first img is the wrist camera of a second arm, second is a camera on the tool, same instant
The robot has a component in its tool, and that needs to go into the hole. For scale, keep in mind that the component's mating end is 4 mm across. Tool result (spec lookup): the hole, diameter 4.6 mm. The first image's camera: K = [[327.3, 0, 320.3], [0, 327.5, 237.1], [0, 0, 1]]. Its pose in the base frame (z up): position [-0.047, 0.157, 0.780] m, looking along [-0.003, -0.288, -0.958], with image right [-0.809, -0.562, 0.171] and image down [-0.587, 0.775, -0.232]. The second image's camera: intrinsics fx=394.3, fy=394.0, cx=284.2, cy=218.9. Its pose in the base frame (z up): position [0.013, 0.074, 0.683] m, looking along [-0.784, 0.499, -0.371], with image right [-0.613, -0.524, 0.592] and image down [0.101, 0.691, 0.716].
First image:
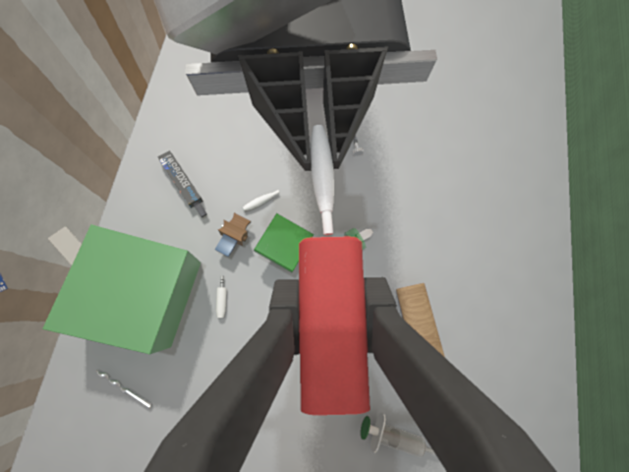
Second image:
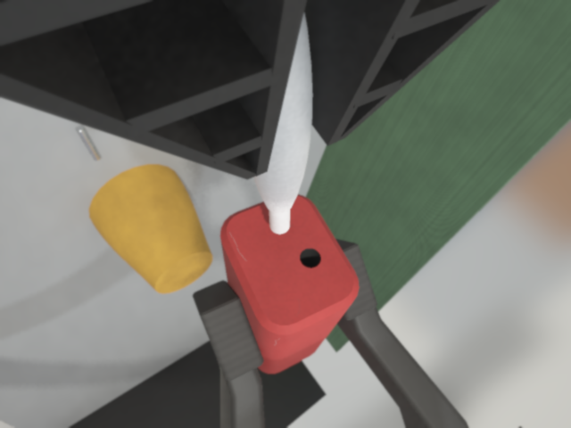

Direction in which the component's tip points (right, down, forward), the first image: [0.09, 0.97, -0.24]
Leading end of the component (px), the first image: (328, 234)
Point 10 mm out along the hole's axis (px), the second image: (317, 237)
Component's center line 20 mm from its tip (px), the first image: (324, 188)
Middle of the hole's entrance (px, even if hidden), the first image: (339, 242)
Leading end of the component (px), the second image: (279, 225)
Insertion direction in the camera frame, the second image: [-0.07, 0.48, 0.87]
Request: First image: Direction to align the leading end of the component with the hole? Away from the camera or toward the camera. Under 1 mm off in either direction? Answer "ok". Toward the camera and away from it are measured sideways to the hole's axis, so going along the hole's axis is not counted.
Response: Toward
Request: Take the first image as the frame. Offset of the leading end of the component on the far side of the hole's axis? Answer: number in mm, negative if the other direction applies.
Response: 7.2
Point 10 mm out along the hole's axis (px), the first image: (338, 217)
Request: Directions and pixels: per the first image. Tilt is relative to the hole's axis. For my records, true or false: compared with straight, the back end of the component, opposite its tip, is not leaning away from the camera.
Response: False
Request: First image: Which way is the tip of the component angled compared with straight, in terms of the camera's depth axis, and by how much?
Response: Toward the camera, 2°
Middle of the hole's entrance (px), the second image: (310, 258)
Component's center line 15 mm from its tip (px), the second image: (278, 184)
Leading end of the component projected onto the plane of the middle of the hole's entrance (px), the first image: (328, 246)
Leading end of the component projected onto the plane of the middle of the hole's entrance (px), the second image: (278, 236)
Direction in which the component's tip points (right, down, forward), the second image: [0.00, 0.48, 0.88]
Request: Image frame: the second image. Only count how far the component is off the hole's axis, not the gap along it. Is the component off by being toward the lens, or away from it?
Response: Away from the lens, 3.3 mm.
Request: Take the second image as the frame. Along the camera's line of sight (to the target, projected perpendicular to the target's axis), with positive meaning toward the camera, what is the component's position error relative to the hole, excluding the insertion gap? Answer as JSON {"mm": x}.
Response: {"mm": -3.3}
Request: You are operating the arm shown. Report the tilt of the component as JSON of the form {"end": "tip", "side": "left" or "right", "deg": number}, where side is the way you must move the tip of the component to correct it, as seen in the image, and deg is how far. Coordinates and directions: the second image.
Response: {"end": "tip", "side": "left", "deg": 4}
